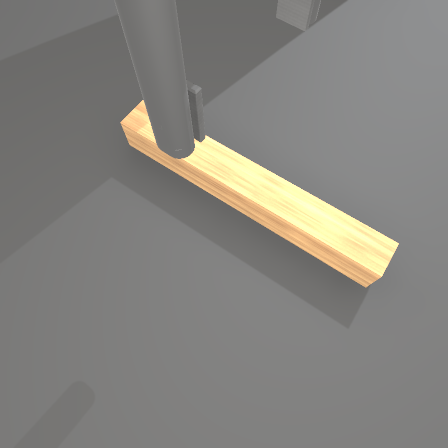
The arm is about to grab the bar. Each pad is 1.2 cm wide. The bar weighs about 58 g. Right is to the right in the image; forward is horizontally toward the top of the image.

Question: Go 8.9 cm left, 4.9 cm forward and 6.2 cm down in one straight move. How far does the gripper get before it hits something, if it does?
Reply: All the way
